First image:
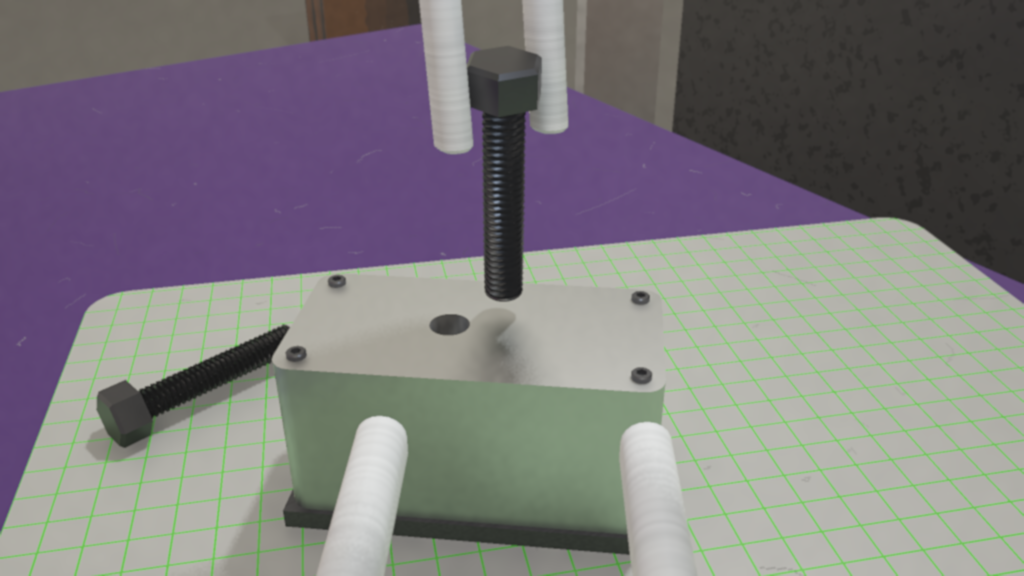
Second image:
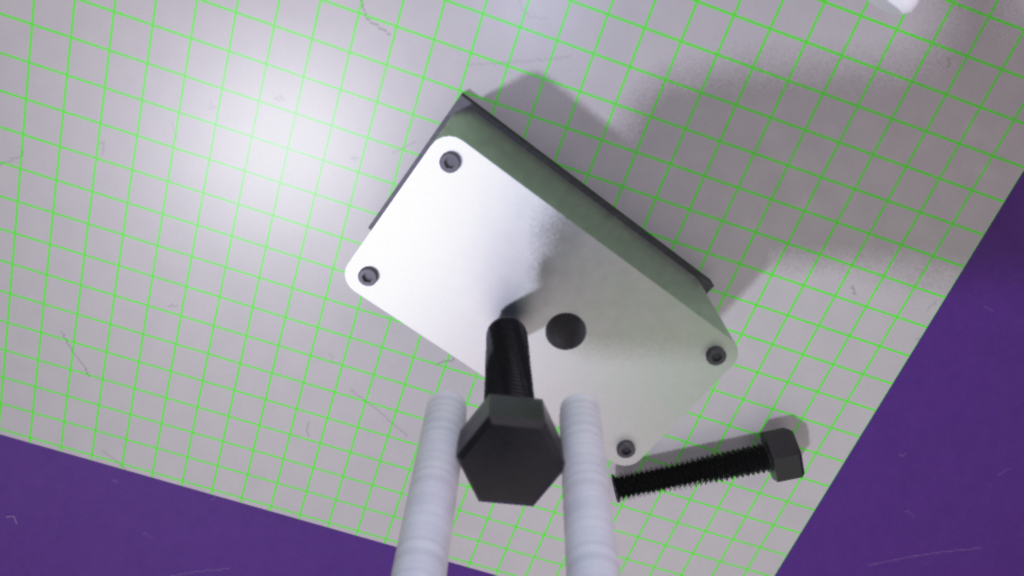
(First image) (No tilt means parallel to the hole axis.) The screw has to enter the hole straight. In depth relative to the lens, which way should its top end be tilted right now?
Away from the lens

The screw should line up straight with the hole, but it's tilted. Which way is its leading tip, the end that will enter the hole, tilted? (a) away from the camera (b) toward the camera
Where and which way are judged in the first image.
a

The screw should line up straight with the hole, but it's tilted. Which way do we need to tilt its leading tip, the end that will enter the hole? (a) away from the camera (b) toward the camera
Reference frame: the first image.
b

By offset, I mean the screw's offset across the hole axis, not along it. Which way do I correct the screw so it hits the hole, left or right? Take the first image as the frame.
left

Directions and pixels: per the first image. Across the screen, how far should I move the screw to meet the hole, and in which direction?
13.7 mm to the left

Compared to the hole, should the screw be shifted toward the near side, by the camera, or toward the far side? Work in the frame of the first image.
Toward the near side, 5.0 mm.

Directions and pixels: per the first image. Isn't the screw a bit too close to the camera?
No
